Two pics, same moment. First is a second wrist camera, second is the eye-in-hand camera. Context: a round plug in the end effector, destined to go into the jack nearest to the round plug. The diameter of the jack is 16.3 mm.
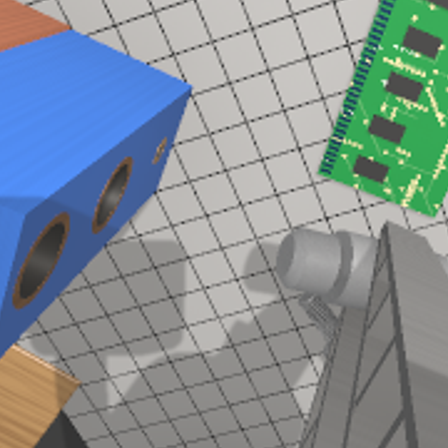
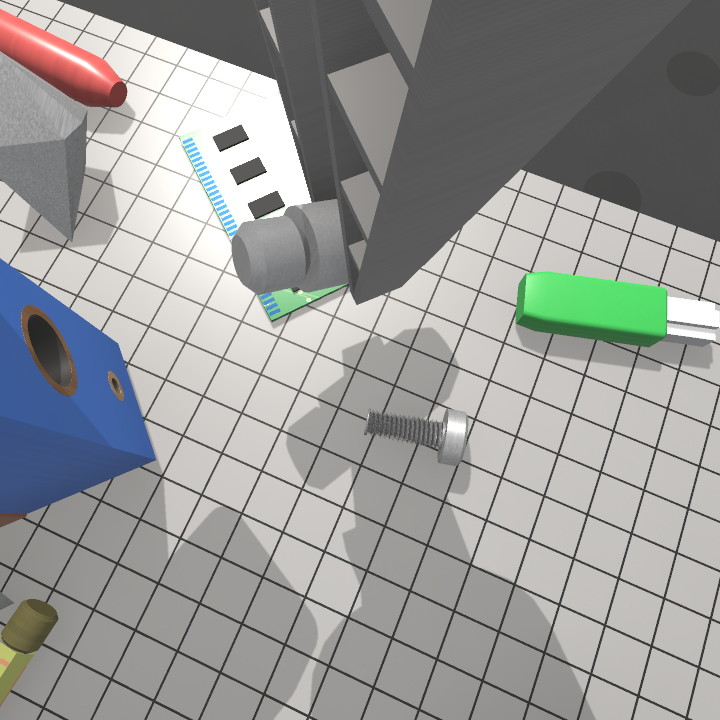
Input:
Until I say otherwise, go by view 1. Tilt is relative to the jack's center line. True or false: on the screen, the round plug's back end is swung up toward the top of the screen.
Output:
True

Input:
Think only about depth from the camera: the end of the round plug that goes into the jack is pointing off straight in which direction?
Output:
Toward the camera

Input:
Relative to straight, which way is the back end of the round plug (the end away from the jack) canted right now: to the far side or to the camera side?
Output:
Far side

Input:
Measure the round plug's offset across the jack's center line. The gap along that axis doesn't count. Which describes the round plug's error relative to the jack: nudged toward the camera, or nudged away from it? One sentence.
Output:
It's nudged toward the camera.

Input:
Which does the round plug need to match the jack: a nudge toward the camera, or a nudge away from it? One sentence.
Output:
It needs a nudge away from the camera.

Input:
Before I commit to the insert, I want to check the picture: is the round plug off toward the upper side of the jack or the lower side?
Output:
It's off toward the upper side in the picture.

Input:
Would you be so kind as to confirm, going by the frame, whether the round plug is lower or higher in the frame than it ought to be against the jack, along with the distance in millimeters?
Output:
Higher, 2.8 mm

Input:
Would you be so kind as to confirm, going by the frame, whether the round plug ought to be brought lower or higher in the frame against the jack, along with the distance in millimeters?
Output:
Lower, 2.8 mm
